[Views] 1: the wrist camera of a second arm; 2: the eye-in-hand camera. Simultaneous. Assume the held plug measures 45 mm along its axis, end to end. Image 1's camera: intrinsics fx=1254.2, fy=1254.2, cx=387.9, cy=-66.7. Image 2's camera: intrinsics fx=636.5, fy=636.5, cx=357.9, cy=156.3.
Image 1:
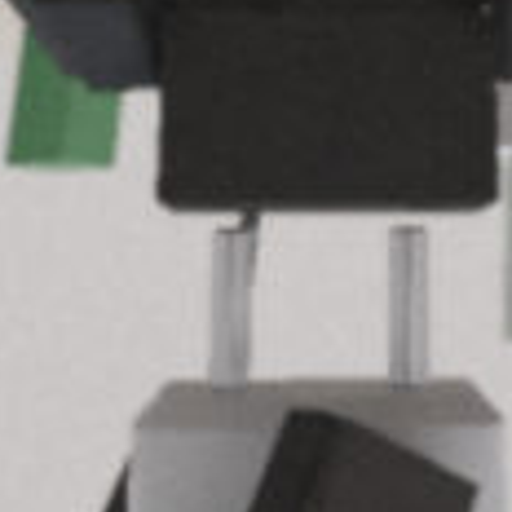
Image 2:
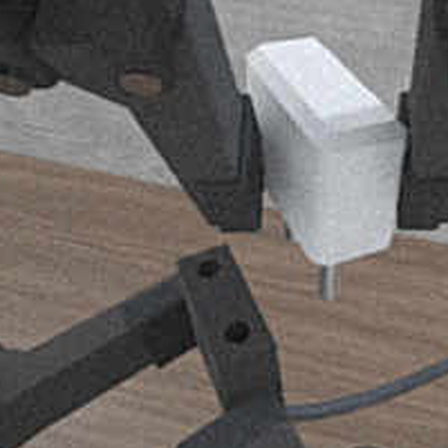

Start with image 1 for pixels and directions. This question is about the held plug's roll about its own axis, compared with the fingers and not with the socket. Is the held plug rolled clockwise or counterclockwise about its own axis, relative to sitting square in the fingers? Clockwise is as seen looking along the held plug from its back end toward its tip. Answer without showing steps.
counterclockwise
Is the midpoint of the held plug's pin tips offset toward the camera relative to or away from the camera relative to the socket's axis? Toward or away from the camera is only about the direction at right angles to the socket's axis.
away
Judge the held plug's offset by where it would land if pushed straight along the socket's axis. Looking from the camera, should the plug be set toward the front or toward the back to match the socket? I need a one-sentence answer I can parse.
It should be set toward the front.
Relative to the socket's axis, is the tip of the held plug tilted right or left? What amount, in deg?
0°
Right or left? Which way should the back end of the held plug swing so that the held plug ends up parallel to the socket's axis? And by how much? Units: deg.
0°
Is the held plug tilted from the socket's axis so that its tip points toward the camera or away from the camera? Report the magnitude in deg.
toward, 7°
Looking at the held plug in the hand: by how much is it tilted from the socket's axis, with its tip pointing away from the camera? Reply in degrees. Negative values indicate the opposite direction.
-7
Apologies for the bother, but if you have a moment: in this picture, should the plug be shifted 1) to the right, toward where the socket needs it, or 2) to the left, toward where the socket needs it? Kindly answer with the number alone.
1
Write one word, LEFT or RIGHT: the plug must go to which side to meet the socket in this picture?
RIGHT
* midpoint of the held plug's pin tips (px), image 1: (321, 226)
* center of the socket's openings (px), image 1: (327, 208)
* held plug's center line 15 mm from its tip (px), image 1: (319, 372)
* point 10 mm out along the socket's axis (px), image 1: (327, 321)
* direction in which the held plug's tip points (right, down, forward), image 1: [0.00, -0.98, 0.18]
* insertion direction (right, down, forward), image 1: [-0.01, -0.96, 0.29]
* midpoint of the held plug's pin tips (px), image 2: (309, 264)
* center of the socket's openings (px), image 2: (222, 297)
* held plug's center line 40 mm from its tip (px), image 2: (320, 105)
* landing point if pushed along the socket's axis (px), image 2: (309, 265)
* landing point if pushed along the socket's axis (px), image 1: (321, 223)
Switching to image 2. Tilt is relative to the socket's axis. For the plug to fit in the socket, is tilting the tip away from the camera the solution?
Yes
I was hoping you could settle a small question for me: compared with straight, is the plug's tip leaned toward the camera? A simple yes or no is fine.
Yes
